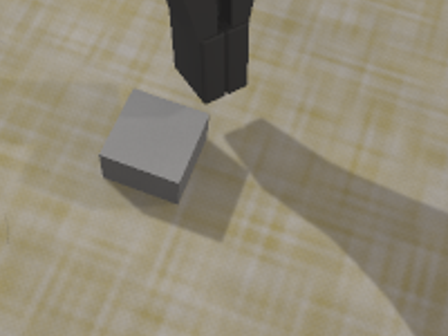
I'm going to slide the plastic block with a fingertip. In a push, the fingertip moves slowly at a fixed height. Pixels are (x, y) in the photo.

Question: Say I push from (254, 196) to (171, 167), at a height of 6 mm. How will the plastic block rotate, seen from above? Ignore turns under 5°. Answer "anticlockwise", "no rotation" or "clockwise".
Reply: clockwise
